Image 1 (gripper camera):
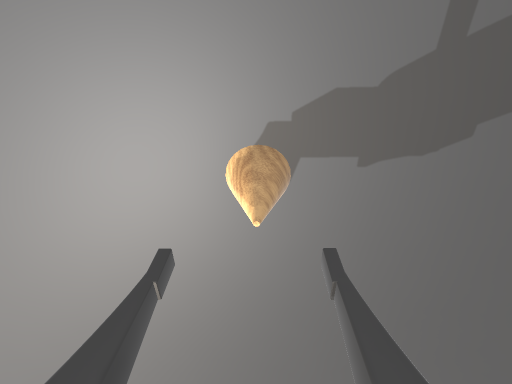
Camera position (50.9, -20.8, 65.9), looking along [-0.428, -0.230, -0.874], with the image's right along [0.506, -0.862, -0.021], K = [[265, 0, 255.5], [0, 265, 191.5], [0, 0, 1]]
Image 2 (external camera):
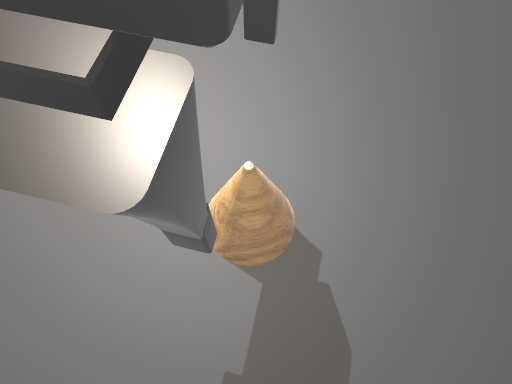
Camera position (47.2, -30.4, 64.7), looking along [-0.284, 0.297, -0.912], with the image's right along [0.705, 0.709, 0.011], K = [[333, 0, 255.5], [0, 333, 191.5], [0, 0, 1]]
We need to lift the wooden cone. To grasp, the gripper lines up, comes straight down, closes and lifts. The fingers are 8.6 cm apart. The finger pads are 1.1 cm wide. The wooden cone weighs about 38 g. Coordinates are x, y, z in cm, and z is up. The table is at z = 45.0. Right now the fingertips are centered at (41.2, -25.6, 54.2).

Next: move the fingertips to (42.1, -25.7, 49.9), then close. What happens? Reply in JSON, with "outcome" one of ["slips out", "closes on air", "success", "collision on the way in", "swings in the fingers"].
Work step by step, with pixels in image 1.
Open fingertips: (196, 206) and (317, 205)
Their height above the table: 4.9 cm
Way in: clear.
The fingers overlap it by 2.2 cm from their tips.
Width at the pads: 1.9 cm
Once gripped, the pads press on it about 20° from head-on.
Weight: about 38 g
Center of mass: (257, 186), 0.0 cm horizontally from the middle of where it's gripped
The pads can hold that.
Answer: {"outcome": "success"}

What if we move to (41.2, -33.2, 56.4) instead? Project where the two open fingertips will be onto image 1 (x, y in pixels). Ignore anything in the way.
(284, 334) and (435, 335)

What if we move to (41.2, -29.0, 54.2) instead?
(225, 278) and (367, 278)

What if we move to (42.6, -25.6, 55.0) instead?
(179, 250) and (340, 250)

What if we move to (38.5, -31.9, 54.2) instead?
(245, 318) and (372, 319)

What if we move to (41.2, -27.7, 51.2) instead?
(213, 237) and (336, 237)

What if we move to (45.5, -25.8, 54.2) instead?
(207, 204) and (376, 203)

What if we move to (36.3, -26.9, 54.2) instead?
(165, 311) and (292, 311)
